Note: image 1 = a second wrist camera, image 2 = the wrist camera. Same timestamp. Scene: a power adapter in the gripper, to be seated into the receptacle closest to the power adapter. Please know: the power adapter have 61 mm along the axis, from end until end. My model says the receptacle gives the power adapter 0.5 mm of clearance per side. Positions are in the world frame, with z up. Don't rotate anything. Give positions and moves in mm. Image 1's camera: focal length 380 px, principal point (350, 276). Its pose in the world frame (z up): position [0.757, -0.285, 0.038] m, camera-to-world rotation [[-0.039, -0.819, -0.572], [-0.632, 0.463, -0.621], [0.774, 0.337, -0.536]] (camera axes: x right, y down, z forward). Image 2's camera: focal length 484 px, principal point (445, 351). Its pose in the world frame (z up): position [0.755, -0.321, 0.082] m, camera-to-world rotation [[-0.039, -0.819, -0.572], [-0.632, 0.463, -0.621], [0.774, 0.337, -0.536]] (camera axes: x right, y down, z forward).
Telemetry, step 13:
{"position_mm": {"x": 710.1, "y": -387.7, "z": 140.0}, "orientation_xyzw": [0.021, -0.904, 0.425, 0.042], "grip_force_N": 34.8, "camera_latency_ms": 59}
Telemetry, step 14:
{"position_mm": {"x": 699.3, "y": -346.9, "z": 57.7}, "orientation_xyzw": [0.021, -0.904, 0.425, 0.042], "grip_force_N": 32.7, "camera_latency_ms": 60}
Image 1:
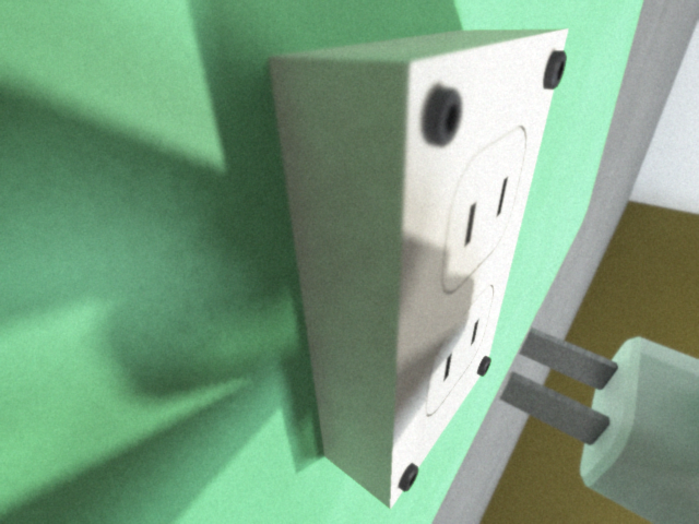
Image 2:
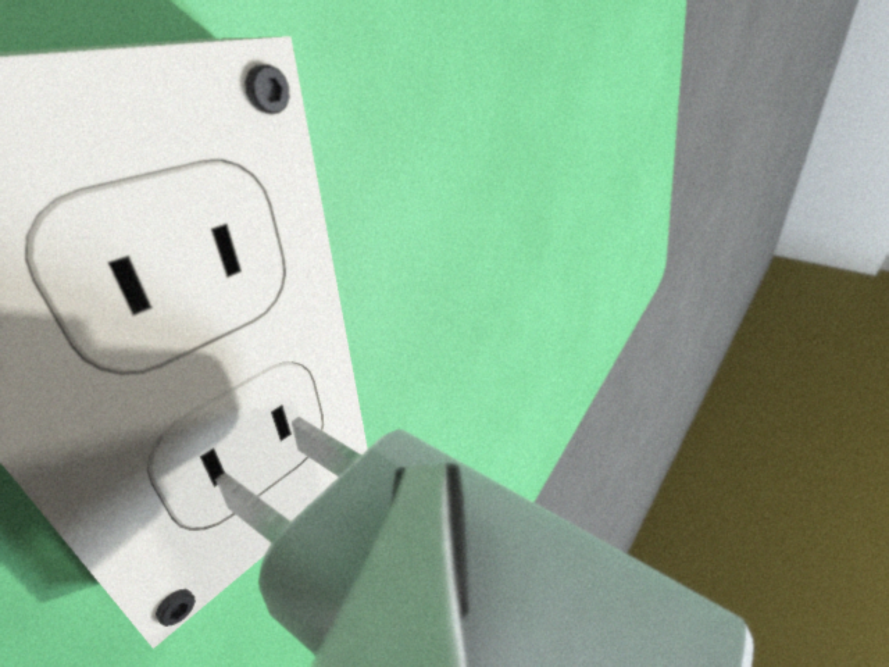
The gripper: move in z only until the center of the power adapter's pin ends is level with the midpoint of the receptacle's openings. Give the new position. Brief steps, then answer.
Now at {"x": 699.3, "y": -346.9, "z": 57.7}
Move by {"x": 0.0, "y": 0.0, "z": -10.8}
x: 699.3 + 0.0 = 699.3
y: -346.9 + 0.0 = -346.9
z: 57.7 - 10.8 = 46.9
Final answer: {"x": 699.3, "y": -346.9, "z": 46.9}

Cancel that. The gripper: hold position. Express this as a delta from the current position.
{"x": 0.0, "y": 0.0, "z": 0.0}
